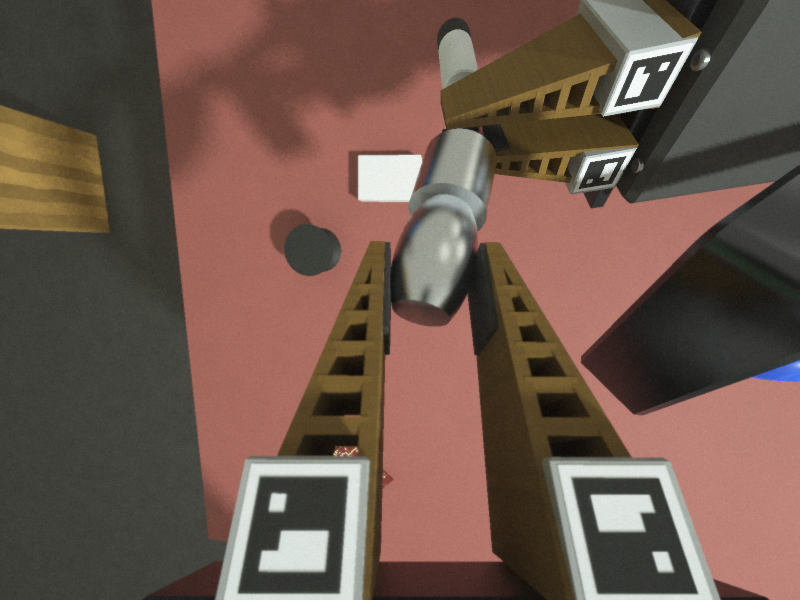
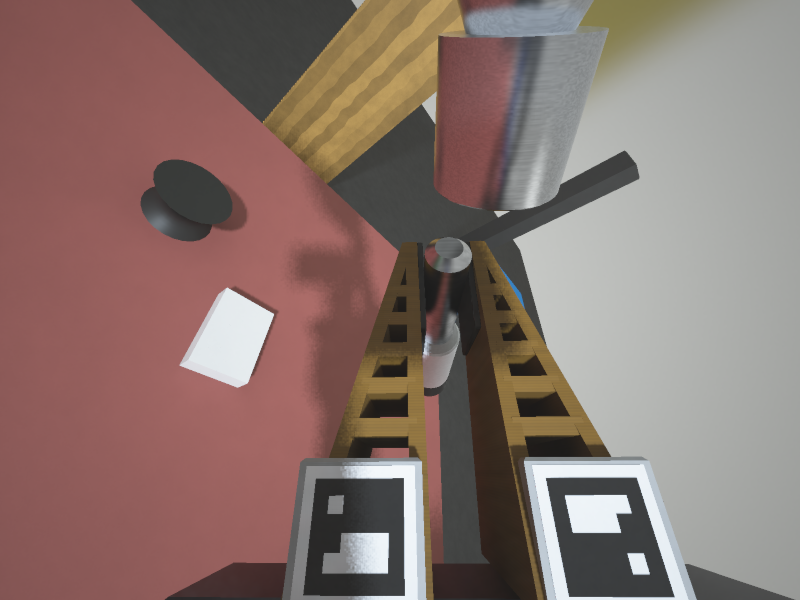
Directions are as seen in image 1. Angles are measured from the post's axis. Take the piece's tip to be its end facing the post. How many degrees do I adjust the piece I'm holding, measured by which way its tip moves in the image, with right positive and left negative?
-15°

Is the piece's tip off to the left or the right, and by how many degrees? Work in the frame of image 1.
The right, 15°

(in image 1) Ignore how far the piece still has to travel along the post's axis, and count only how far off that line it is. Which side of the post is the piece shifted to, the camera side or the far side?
The camera side, 7.9 mm.

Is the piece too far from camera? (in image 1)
No

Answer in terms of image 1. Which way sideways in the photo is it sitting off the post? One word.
left

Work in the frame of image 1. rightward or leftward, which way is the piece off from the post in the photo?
leftward

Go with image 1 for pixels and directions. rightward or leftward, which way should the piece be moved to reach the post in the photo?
rightward
